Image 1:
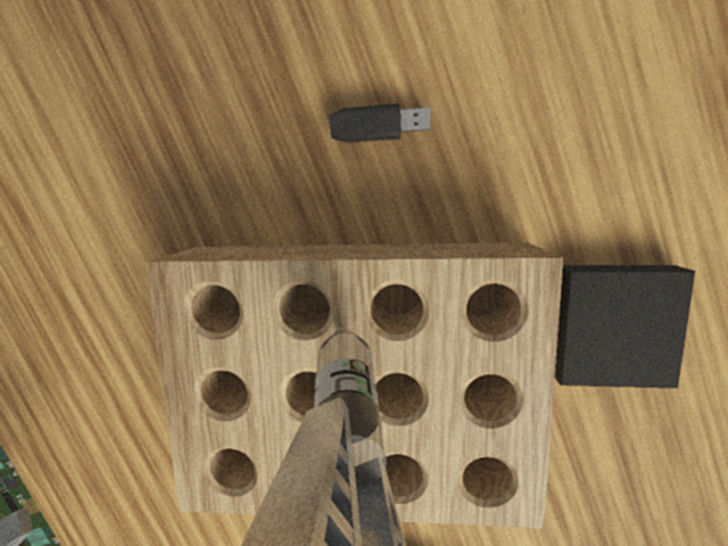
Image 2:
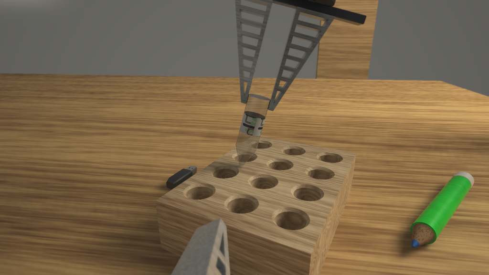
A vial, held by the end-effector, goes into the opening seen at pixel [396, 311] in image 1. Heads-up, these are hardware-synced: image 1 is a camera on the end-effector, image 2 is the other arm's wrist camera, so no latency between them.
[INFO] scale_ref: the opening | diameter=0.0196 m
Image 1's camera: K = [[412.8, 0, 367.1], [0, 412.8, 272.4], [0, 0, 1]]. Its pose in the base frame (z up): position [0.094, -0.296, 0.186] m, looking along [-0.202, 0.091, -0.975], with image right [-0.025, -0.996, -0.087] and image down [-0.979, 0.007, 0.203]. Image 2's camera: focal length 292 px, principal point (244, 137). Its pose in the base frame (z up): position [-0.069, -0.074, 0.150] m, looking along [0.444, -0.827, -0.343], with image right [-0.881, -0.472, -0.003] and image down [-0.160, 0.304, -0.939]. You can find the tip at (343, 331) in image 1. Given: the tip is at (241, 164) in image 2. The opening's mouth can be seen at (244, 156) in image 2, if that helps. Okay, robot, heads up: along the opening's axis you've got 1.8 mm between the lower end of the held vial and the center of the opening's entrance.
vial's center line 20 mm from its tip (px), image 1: (344, 363)
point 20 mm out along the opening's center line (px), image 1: (395, 329)
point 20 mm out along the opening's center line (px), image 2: (244, 136)
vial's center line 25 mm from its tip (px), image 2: (248, 137)
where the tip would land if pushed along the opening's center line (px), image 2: (241, 166)
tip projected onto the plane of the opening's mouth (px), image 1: (344, 329)

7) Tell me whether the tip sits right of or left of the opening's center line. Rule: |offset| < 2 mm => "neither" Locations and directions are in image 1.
left

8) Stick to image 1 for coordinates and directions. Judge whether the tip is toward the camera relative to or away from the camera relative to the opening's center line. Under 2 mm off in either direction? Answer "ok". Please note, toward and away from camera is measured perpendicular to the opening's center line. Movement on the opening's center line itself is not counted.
away

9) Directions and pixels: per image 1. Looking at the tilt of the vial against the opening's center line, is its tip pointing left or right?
left

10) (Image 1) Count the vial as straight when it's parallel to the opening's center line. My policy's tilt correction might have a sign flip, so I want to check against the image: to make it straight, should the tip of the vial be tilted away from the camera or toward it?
The tip should be tilted away from the camera.

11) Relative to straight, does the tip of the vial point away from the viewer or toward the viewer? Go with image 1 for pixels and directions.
toward

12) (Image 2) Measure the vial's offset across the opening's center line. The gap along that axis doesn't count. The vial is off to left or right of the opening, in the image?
Left

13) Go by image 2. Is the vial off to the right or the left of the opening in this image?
The left
